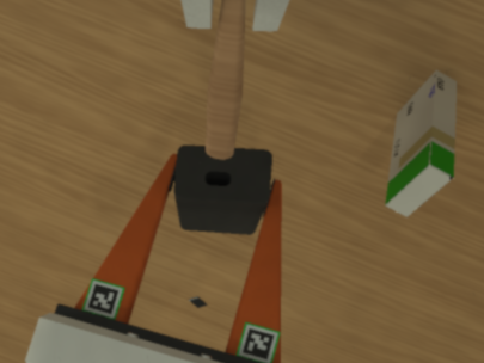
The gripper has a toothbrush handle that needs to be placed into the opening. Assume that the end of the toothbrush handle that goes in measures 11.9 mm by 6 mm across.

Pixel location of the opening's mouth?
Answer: x=218, y=178

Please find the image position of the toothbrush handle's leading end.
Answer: x=219, y=155

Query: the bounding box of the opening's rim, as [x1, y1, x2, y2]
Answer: [204, 171, 231, 186]

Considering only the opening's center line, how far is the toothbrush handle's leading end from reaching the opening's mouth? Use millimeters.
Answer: 25.0 mm

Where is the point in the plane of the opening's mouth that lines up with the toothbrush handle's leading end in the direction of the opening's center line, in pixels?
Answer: x=217, y=175

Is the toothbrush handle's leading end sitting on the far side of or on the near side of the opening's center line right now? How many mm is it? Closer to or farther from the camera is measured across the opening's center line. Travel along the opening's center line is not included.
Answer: 1.4 mm to the far side

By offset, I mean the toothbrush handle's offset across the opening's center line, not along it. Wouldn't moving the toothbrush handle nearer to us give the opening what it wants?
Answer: Yes

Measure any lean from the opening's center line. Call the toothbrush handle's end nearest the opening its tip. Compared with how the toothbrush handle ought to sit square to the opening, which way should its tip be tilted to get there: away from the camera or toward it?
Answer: Away from the camera

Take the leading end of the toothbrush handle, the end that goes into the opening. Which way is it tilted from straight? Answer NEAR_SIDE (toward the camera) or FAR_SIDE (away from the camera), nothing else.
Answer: NEAR_SIDE

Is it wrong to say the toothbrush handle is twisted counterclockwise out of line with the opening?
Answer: Yes

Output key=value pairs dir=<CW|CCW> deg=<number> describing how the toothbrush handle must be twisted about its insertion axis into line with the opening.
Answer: dir=CCW deg=6
